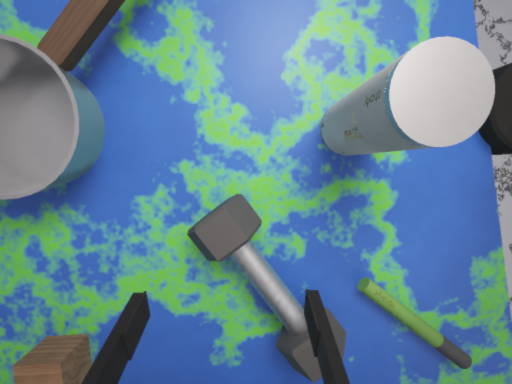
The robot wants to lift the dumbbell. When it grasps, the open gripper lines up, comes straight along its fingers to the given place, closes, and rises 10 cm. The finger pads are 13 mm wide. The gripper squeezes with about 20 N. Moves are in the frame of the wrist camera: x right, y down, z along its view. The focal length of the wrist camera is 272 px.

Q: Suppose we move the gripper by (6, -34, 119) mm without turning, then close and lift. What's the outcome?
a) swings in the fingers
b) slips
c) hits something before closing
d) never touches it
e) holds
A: c
